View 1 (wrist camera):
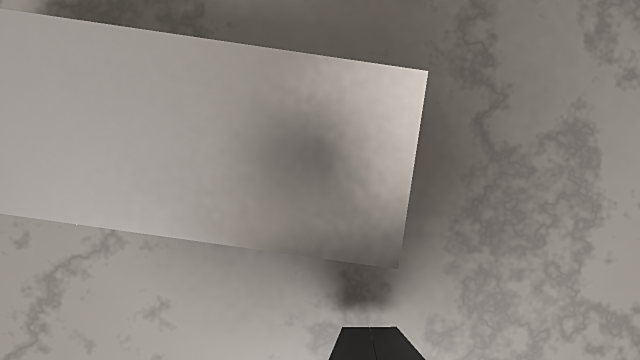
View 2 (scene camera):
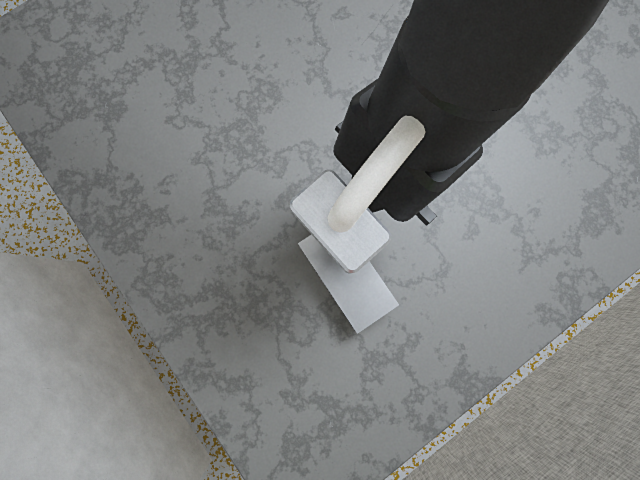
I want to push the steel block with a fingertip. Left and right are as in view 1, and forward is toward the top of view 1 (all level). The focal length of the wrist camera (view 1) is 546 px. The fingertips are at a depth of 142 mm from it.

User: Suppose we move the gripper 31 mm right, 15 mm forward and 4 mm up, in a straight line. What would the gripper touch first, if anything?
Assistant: Nothing
